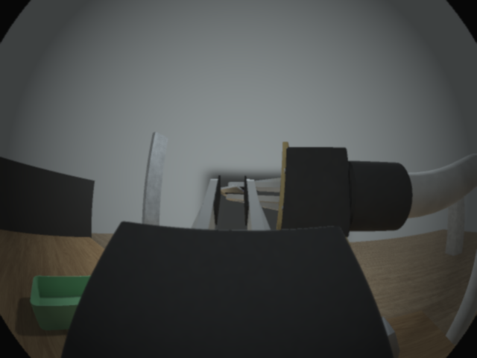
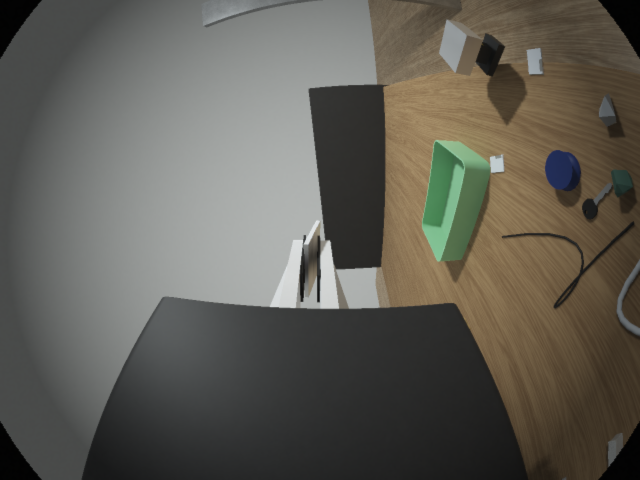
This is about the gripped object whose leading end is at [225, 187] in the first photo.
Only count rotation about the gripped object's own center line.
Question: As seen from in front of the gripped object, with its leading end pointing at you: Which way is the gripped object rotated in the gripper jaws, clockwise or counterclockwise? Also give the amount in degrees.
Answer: counterclockwise, 13 degrees
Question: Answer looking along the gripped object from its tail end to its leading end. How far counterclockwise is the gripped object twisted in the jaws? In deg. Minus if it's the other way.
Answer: -13
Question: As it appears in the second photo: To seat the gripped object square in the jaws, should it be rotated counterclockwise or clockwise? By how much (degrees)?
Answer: counterclockwise, 13 degrees
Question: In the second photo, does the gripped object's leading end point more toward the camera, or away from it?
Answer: away
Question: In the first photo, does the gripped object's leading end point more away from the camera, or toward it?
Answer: toward
